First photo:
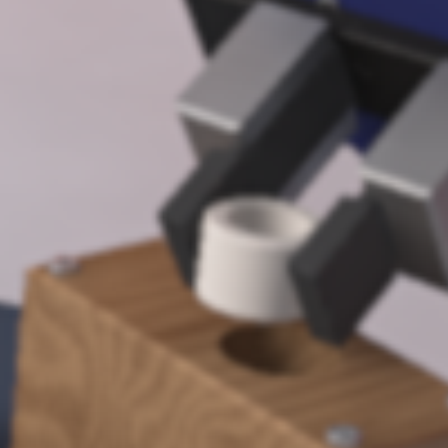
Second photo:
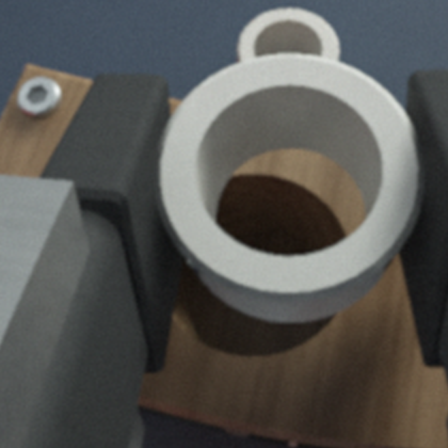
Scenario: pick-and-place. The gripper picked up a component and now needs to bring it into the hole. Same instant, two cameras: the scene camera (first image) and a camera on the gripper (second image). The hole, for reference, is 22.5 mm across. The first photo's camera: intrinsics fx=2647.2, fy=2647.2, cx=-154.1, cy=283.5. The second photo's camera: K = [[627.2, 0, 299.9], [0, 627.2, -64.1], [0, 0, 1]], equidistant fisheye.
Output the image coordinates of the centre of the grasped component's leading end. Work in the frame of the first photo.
(258, 294)

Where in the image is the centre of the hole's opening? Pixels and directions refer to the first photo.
(279, 349)

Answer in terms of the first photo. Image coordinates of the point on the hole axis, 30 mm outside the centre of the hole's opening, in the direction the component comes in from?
(297, 197)

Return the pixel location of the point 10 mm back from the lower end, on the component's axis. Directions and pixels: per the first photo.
(264, 244)

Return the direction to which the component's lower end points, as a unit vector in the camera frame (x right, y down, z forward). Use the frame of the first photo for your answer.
[-0.06, 0.91, 0.40]

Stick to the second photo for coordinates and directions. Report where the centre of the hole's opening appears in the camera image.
(252, 261)

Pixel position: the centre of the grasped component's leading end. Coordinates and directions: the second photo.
(290, 216)

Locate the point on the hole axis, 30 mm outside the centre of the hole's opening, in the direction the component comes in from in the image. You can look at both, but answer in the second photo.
(227, 162)

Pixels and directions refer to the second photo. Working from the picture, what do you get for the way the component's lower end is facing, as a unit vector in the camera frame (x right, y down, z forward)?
[0.00, 0.67, 0.74]

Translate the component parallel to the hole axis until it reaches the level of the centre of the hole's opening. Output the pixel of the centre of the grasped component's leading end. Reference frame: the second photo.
(291, 242)

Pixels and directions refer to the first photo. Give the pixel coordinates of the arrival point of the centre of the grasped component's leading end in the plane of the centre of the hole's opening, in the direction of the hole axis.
(252, 345)

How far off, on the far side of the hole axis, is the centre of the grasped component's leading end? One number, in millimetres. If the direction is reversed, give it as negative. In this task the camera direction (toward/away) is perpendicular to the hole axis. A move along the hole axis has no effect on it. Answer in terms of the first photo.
+0.6

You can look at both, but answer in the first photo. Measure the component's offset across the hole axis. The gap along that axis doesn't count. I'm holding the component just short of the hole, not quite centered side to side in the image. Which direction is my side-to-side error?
Leftward.

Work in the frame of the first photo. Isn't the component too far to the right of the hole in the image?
No

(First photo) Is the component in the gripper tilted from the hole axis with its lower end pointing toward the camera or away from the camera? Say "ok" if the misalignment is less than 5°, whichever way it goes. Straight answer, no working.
ok

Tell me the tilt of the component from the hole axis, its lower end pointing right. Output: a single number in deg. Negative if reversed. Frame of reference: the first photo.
-1

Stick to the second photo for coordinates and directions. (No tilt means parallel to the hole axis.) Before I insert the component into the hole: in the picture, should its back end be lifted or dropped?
Lifted

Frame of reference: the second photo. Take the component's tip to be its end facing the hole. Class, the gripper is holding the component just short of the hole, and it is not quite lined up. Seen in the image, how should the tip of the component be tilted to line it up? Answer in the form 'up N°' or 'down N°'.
down 2°
